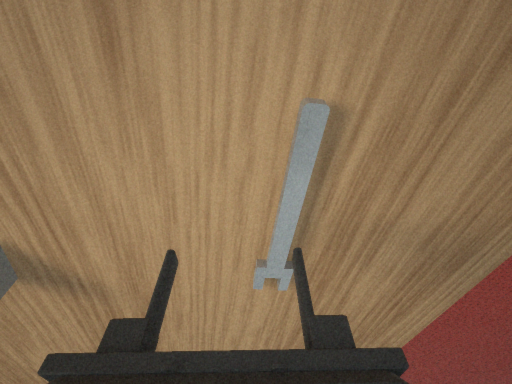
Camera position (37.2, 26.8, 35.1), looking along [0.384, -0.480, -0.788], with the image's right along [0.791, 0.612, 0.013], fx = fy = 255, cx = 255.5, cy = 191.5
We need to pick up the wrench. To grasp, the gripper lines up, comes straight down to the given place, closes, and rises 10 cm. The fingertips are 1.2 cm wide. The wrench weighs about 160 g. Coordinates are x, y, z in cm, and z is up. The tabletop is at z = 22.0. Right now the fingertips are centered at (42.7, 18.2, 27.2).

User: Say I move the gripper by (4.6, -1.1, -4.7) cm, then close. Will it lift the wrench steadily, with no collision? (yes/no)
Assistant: yes

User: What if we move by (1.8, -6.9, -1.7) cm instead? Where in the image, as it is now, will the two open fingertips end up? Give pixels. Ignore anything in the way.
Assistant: (160, 297) and (241, 296)

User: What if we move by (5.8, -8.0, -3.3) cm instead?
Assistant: (205, 299) and (273, 298)

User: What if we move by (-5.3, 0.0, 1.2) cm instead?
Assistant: (41, 230) and (193, 228)

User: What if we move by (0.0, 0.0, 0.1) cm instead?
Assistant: (176, 259) and (292, 257)
